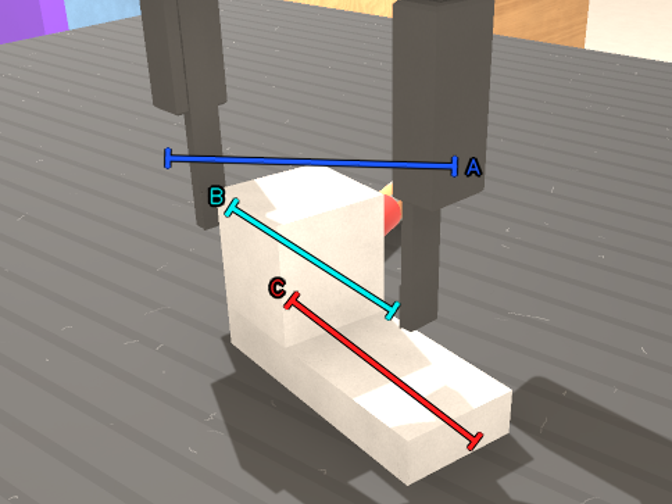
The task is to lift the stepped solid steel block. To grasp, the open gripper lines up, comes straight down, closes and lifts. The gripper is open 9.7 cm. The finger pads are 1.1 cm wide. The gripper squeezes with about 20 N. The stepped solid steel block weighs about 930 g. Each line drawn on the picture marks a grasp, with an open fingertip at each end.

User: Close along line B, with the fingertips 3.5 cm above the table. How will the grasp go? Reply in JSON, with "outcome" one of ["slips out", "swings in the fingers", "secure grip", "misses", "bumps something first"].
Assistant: {"outcome": "secure grip"}
